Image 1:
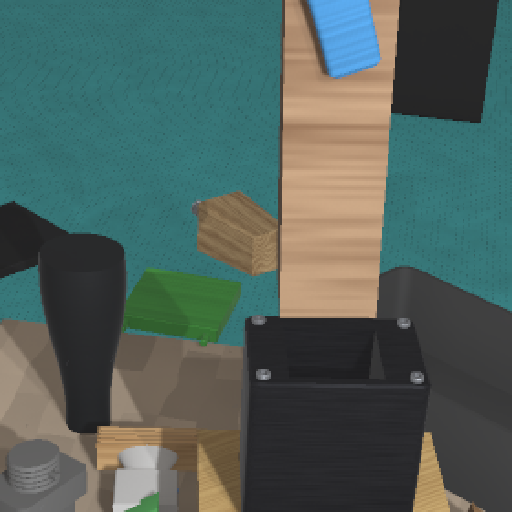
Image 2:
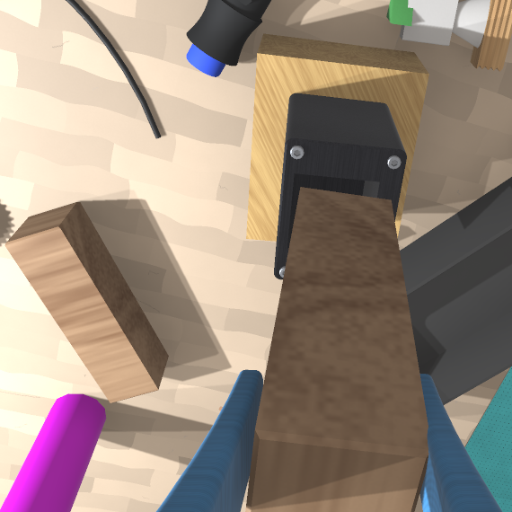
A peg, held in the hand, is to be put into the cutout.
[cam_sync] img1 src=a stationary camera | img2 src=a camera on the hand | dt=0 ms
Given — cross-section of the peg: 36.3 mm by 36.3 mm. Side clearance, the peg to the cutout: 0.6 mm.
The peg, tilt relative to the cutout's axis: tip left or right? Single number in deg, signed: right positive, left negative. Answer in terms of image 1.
2

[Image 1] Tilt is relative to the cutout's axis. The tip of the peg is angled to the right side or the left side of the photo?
It is angled to the right side.

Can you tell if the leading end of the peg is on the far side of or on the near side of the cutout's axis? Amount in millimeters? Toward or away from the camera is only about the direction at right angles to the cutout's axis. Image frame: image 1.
0.8 mm to the far side

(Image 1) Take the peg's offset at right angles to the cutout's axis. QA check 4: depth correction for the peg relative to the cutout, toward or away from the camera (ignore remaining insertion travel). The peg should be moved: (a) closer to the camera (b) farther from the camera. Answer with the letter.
a

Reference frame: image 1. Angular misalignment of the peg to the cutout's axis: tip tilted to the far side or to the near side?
far side

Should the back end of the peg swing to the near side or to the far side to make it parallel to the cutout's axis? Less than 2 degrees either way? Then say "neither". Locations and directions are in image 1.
far side

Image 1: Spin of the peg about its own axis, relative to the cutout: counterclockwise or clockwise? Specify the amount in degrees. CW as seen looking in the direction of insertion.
1 degree clockwise

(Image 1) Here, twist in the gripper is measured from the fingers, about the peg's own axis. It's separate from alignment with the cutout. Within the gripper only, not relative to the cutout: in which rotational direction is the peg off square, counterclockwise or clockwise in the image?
Clockwise

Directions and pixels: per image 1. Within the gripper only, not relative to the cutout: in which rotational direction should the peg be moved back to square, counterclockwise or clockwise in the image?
Counterclockwise

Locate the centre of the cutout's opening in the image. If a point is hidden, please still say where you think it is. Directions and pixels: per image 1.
[333, 352]

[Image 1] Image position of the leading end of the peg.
[325, 294]

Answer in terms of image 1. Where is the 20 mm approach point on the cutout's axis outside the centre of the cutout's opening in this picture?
[337, 308]

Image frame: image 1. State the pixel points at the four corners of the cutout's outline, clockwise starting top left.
[283, 327], [374, 329], [385, 379], [289, 377]

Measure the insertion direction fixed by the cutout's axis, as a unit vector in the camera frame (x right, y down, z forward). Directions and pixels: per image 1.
[-0.07, 0.79, 0.61]

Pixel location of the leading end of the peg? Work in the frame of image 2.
[339, 233]

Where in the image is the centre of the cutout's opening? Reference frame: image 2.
[332, 216]

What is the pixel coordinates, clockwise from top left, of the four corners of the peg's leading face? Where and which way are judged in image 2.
[303, 189], [387, 201], [373, 274], [293, 263]

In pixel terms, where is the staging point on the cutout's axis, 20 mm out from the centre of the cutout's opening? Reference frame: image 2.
[333, 237]

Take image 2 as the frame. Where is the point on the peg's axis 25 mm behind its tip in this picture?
[338, 262]

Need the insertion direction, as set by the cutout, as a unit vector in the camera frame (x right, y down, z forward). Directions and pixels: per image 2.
[-0.06, -0.49, 0.87]

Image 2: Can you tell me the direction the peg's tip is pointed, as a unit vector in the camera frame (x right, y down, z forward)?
[0.00, -0.45, 0.90]

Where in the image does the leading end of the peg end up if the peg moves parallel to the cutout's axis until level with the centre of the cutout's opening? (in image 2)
[336, 206]

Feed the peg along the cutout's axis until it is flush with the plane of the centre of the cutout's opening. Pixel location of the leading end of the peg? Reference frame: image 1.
[320, 350]

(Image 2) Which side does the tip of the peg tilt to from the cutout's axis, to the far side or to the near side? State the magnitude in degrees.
3 degrees to the far side
